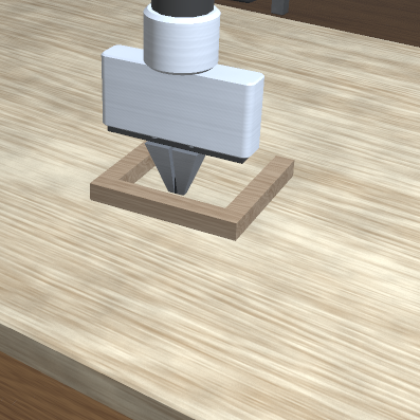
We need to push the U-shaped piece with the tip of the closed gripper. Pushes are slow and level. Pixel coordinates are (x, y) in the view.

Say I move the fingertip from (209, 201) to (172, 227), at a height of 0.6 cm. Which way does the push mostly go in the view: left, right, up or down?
left

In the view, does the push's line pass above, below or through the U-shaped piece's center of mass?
Below it

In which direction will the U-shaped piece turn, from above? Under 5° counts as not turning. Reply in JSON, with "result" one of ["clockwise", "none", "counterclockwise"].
{"result": "clockwise"}
